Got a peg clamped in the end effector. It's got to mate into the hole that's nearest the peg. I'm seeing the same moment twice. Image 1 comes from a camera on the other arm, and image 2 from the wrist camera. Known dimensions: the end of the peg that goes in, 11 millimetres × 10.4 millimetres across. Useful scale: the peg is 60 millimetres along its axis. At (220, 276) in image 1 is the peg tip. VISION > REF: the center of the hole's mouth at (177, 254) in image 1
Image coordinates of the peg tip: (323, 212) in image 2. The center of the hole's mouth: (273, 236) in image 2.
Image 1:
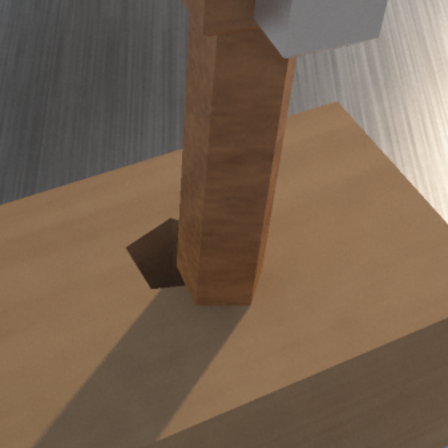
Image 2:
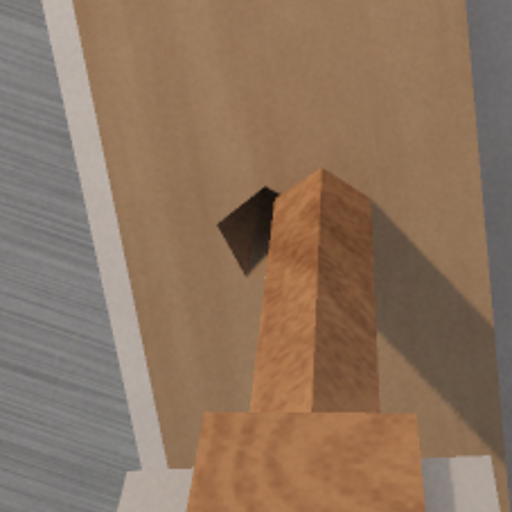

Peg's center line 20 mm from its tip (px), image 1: (234, 157)
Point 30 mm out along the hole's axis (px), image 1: (167, 54)
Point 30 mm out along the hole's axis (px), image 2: (238, 432)
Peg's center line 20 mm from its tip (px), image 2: (319, 320)
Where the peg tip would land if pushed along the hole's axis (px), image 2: (323, 210)
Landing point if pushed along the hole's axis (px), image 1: (220, 279)
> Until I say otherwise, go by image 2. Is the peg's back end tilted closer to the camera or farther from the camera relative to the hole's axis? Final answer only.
Closer
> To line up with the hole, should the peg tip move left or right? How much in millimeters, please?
5.4 mm left
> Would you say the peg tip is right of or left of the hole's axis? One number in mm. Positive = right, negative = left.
5.4
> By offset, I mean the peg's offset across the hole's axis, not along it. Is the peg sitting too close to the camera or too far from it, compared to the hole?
Too close
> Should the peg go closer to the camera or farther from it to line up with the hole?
Farther
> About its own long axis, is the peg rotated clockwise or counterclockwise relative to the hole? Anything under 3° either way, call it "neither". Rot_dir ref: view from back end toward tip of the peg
Clockwise
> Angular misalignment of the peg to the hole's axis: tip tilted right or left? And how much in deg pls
2° left
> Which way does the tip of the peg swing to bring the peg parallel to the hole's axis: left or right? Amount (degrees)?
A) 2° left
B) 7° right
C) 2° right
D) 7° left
C
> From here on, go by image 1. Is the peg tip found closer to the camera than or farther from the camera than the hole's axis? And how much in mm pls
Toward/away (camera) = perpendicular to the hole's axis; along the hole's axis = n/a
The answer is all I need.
4.4 mm closer
